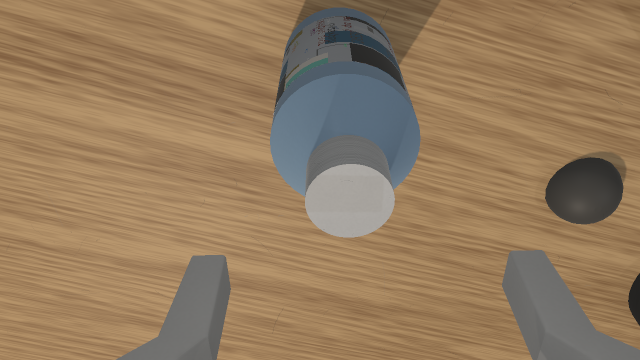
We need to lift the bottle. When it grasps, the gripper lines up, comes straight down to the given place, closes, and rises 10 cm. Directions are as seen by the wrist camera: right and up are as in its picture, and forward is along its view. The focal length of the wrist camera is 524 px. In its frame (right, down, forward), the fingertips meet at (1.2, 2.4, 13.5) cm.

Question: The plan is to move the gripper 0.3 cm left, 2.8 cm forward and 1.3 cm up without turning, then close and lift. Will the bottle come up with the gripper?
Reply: No.

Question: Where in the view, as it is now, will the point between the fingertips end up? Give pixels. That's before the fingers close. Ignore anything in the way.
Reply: (348, 214)

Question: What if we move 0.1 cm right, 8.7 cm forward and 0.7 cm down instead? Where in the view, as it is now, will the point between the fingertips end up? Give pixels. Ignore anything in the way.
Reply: (349, 251)

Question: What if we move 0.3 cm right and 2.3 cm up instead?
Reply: (376, 183)

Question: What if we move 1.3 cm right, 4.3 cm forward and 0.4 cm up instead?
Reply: (393, 236)

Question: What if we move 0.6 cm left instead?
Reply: (342, 270)

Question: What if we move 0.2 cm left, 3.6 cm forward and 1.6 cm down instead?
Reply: (350, 302)

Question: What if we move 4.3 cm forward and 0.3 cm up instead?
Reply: (355, 241)

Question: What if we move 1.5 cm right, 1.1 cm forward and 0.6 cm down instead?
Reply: (417, 285)
